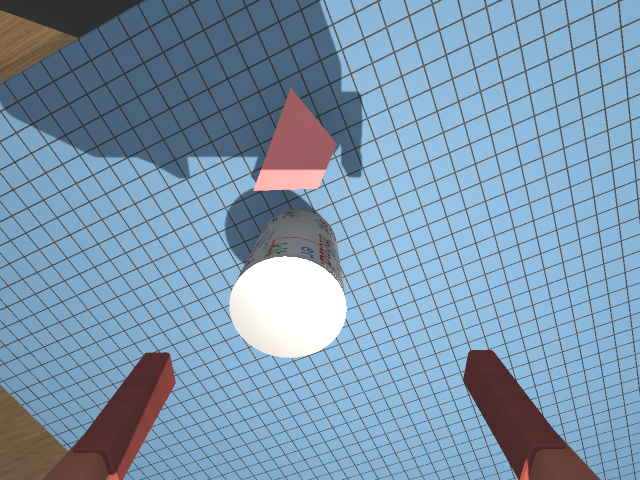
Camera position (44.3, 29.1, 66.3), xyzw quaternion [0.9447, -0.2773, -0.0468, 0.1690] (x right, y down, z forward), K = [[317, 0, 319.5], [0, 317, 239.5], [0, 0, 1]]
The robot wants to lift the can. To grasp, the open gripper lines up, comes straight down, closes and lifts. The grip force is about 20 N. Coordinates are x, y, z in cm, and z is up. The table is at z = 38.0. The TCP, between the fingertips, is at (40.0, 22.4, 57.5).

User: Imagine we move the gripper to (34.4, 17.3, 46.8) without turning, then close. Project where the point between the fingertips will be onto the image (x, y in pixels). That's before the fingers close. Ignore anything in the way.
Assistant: (292, 343)

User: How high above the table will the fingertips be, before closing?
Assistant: 8.8 cm

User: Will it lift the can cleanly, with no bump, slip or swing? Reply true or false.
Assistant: false
